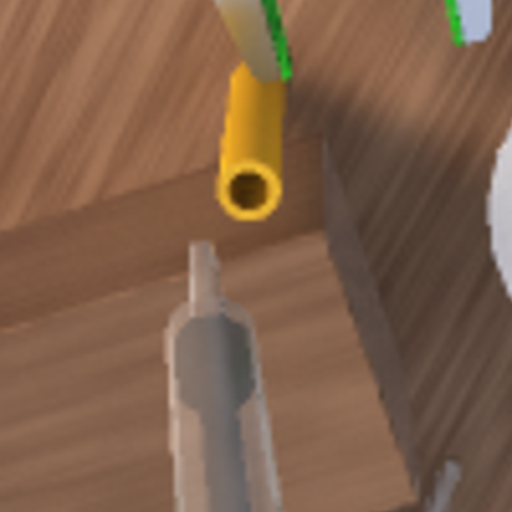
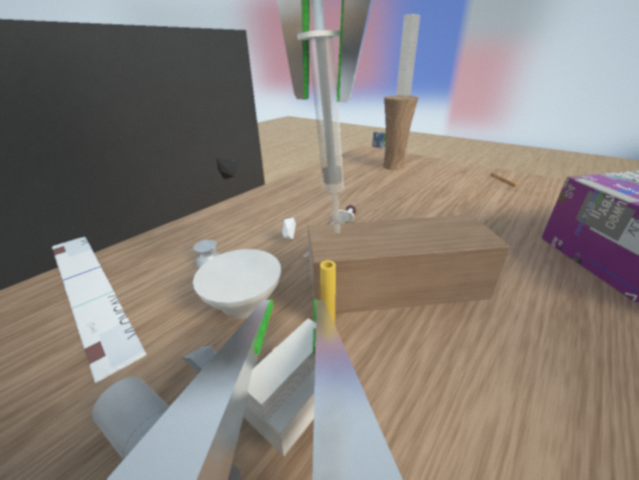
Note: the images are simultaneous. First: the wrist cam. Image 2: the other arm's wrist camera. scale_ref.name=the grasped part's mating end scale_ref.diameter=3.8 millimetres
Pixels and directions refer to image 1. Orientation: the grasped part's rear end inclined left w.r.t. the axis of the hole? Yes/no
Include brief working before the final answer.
Tip at (201, 252)
50 mm back along its center line: (225, 472)
If it were straight, that would be at (174, 457)
The difference has a component of 52.6 px right
At about 11.01 px/mm, that's 52.6 / 11.01 = 4.8 mm
Its rear end leans asin(4.8 / 50) = 6° that way, so its tip points left
Answer: no
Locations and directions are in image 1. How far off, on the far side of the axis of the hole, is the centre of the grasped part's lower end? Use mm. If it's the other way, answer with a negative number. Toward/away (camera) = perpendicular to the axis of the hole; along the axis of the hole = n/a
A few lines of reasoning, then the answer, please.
Image 1: tip at (201, 252), hole at (249, 190)
Image 2: tip at (337, 231), hole at (327, 264)
Let g be the gap along the axis, d the offset away from image 1's camera, and s the offset to the right in image 1
s ≈ -4.9 mm
In image 1 it looks 7.6 mm out along the axis: 0.34 g + 0.94 d + 0.03 s = 7.6
In image 2 it looks 16.1 mm out along the axis: 0.81 g + 0.56 d + 0.18 s = 16.1
Solving: g = 20.4 mm, d = 0.9 mm
Answer: 0.9
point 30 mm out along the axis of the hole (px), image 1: (242, 282)
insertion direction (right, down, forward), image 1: [-0.06, -0.32, 0.94]
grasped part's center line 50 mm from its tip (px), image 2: (327, 123)
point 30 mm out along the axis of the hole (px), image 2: (327, 214)
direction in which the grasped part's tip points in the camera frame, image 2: [0.11, 0.87, 0.47]
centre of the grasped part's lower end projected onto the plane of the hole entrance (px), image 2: (337, 265)
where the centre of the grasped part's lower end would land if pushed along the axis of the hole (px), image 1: (209, 191)
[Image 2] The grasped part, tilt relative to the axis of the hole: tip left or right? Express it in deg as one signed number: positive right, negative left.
5
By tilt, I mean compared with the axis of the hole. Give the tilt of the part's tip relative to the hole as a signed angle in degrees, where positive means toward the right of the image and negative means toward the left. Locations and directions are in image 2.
+5°
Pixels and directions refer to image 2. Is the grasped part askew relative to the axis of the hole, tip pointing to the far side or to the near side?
near side
